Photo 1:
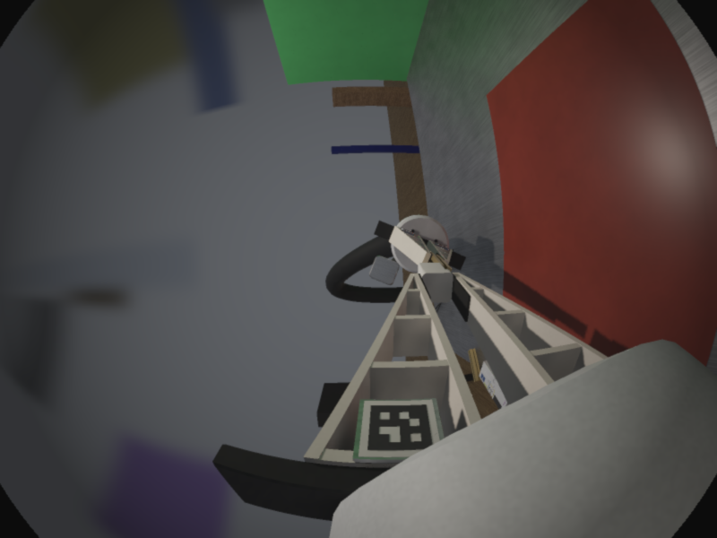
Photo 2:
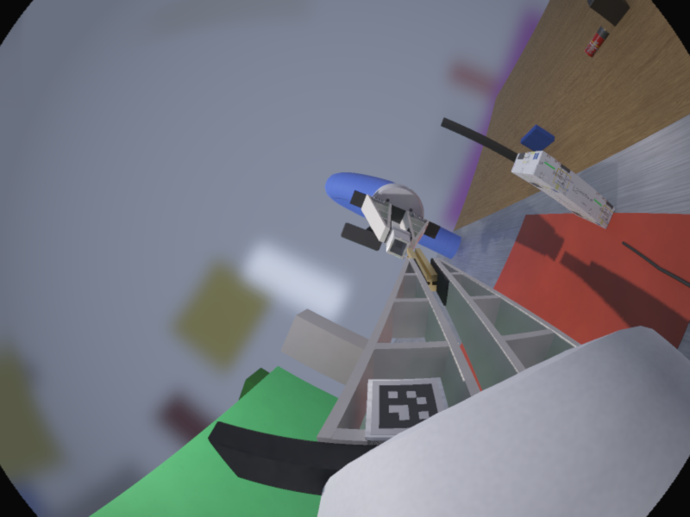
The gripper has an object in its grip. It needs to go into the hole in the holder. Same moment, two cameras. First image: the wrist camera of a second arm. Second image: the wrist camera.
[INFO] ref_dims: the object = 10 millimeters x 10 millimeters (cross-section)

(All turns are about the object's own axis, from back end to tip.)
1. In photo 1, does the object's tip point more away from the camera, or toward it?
Toward
